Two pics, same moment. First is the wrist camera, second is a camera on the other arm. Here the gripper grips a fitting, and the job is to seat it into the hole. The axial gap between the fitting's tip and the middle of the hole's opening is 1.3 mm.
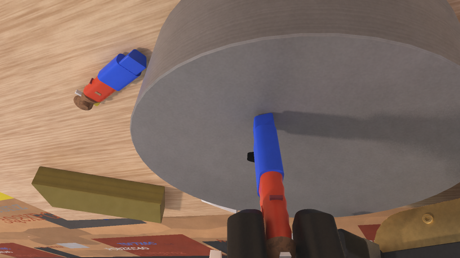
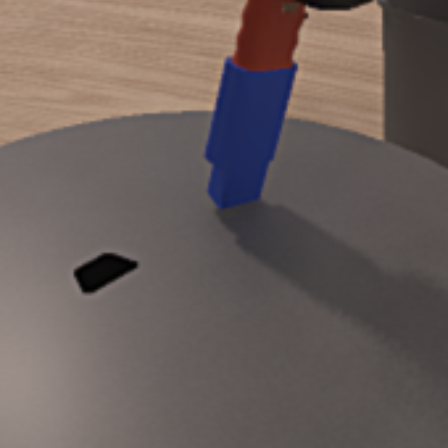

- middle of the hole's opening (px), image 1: (256, 157)
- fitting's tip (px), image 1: (262, 123)
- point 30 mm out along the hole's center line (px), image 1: (250, 243)
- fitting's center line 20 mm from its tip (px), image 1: (269, 176)
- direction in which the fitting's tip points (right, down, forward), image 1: [0.00, -0.67, 0.74]
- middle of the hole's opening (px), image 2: (102, 270)
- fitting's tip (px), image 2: (230, 196)
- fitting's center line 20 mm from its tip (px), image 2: (258, 77)
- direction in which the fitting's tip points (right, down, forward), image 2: [-0.21, 0.78, 0.59]
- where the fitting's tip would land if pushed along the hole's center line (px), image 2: (230, 203)
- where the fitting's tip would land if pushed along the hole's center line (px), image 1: (262, 119)
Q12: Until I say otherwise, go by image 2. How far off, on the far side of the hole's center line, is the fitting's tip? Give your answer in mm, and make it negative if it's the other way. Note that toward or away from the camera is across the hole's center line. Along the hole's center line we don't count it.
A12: 12.9
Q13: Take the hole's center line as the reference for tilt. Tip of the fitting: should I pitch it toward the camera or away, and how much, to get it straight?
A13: Away, 3°
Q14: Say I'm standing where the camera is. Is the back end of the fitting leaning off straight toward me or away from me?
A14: Away
